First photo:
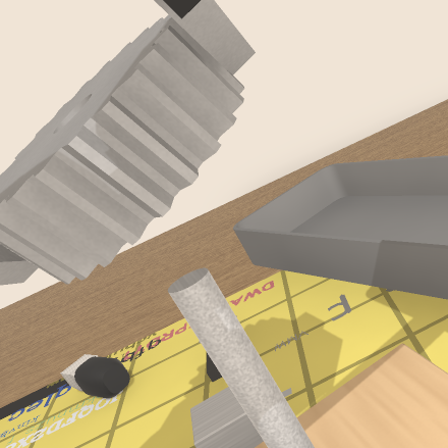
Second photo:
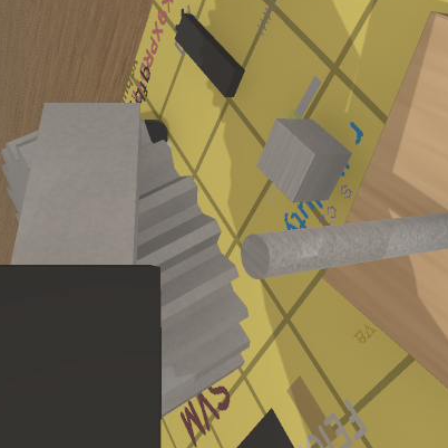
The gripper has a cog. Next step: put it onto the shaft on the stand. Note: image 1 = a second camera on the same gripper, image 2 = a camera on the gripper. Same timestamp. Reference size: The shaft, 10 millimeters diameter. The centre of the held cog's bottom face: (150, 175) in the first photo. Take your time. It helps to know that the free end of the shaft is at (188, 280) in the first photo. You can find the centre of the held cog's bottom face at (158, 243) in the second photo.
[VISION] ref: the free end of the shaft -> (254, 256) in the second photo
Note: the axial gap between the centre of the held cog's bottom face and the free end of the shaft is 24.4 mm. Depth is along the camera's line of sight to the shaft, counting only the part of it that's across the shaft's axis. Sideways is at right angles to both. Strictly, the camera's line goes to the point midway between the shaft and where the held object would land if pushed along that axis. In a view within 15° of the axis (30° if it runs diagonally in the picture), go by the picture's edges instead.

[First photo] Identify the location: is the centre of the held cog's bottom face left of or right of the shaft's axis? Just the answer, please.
right

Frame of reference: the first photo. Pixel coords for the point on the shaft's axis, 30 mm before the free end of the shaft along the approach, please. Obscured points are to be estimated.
(115, 163)

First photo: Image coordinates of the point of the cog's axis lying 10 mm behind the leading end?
(111, 144)

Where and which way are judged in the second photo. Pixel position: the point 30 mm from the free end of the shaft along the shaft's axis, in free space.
(133, 273)

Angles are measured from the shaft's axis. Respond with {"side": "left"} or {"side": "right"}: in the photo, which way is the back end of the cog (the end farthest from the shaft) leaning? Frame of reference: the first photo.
{"side": "left"}

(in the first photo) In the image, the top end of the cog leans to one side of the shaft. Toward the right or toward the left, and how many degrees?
Toward the left, 20.6°

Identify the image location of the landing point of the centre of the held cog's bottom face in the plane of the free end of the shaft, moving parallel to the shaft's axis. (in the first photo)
(205, 267)

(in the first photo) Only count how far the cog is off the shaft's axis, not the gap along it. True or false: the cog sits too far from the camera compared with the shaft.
True

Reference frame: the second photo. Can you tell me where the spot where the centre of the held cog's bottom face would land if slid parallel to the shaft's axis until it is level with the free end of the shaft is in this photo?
(255, 232)

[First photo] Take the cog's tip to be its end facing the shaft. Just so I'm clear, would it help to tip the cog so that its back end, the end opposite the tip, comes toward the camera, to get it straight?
No

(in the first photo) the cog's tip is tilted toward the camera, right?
no
